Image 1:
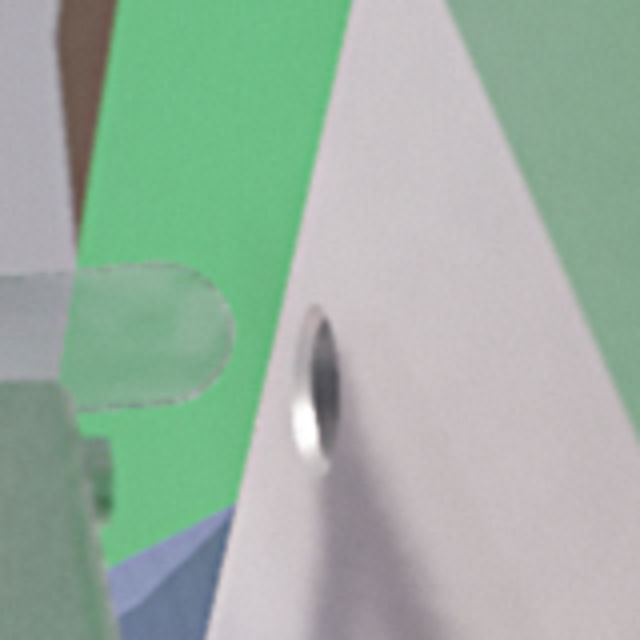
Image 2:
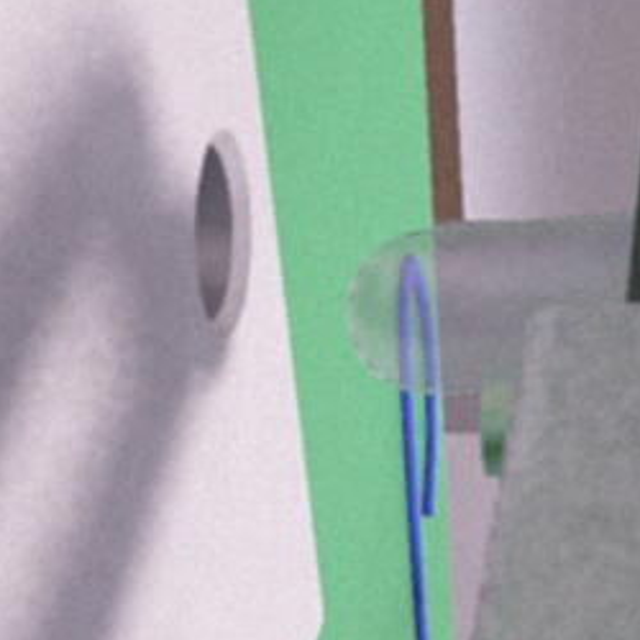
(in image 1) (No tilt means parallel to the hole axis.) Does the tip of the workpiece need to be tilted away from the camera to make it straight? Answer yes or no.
yes

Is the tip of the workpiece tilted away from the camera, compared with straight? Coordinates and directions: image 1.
No

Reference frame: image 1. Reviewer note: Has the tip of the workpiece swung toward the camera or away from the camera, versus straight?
The tip has swung 4° toward the camera.

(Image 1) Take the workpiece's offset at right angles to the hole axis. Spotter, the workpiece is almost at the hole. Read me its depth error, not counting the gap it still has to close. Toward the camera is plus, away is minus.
+4.6 mm

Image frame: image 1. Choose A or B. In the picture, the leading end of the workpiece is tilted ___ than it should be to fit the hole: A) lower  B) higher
B

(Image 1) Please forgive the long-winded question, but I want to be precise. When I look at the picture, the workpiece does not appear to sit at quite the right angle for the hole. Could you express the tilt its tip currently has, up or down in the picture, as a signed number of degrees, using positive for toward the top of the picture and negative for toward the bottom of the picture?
+5°

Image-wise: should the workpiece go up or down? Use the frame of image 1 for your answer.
Down

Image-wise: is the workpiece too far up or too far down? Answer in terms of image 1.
Too far up

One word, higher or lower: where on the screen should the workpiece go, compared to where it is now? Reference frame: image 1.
lower
